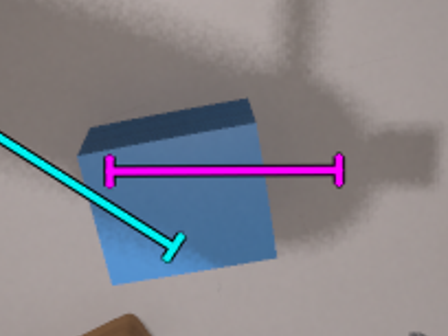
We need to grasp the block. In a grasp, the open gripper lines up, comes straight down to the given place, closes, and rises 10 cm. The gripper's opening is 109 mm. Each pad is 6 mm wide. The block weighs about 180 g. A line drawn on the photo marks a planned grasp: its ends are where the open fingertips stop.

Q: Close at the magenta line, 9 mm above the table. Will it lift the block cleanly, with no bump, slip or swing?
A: No.
